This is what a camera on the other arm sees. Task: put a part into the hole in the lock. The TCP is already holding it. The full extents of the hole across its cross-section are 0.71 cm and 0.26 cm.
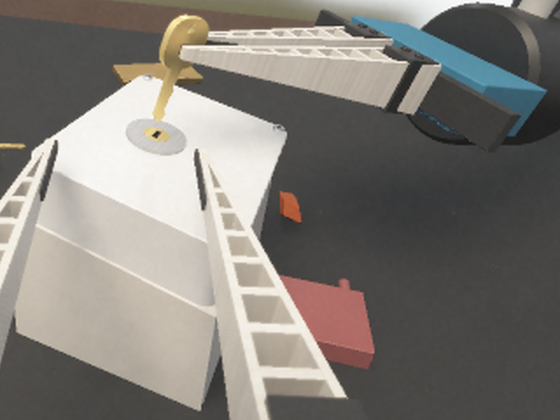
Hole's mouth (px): (156,134)
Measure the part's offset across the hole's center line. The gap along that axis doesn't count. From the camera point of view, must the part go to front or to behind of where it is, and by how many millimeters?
To behind, 10.2 mm
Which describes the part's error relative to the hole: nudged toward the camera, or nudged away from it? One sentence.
It's nudged toward the camera.
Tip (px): (157,120)
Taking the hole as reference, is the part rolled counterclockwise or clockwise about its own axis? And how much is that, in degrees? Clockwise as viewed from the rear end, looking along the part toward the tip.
Can't tell exactly from this view: somewhere between 61° clockwise and 6° clockwise. I'd look again from closer, or from another side.
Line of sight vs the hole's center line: 61°
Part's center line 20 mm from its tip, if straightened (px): (168,77)
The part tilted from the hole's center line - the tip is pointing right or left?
Left
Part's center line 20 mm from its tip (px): (171,77)
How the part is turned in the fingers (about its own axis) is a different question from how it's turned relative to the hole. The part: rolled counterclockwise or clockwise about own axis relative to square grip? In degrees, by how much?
Unclear from this view: somewhere between 5° counterclockwise and 60° counterclockwise. I'd look again from closer, or from another side.
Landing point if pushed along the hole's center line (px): (150,144)
